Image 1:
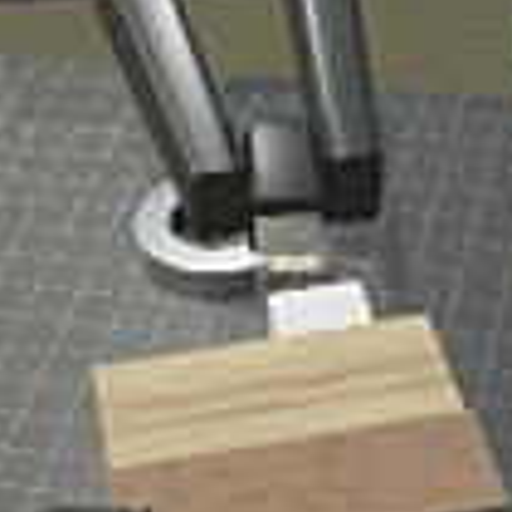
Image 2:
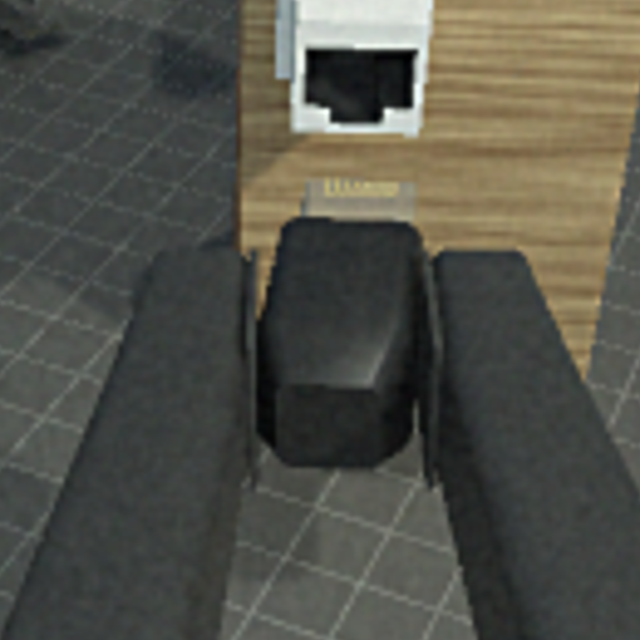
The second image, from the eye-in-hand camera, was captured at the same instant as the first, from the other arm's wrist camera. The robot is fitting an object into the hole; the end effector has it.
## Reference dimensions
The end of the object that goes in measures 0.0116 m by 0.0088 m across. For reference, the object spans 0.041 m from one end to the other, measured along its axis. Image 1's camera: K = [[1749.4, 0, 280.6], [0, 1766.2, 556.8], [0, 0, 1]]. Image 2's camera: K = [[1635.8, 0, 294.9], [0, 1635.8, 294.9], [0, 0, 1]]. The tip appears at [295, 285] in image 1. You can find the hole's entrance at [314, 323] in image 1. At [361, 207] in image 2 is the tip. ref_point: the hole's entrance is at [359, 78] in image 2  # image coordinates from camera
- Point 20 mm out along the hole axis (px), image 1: [291, 251]
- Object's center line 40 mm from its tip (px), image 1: [277, 140]
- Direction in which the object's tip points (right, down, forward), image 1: [0.08, 0.78, -0.62]
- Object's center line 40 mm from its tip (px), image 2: [329, 418]
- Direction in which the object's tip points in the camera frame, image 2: [0.10, -0.50, 0.86]
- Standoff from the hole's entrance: 18.0 mm
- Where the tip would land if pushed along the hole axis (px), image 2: [355, 123]
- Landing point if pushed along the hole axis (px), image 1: [316, 350]
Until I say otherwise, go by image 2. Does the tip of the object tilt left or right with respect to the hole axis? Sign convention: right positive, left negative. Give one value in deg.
6
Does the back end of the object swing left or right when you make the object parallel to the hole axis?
Right
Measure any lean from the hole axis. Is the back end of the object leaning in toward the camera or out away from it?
toward
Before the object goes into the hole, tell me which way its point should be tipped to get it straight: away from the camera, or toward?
Toward
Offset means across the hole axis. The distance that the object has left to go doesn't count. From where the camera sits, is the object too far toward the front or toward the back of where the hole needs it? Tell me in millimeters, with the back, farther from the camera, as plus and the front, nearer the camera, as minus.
+5.8 mm
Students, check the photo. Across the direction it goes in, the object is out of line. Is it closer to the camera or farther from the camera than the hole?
Farther
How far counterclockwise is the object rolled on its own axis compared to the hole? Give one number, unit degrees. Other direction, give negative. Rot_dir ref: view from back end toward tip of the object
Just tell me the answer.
3
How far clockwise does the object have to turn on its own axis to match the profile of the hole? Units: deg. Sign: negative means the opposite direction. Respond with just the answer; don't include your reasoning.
3
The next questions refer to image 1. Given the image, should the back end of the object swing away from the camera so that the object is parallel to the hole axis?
Yes
